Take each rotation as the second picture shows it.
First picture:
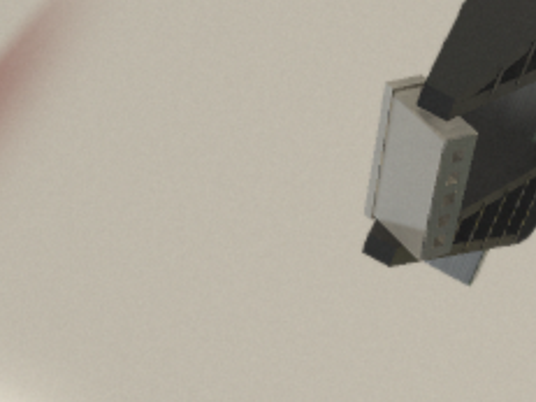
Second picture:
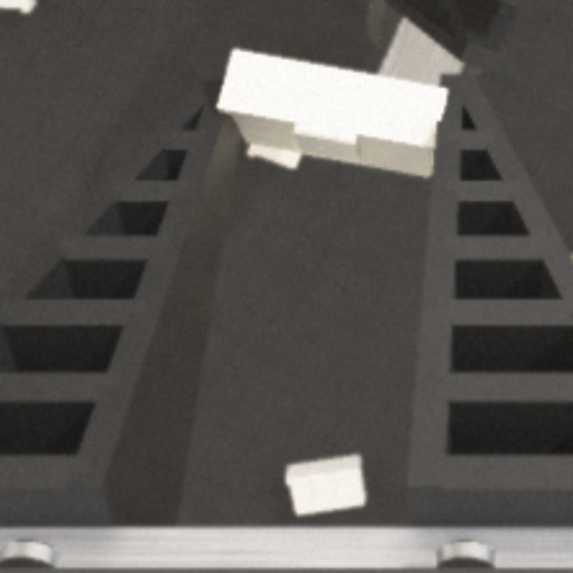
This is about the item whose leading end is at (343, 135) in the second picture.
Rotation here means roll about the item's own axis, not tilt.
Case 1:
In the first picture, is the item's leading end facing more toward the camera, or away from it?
Toward
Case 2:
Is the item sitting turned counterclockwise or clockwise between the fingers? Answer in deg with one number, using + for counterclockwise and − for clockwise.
-10
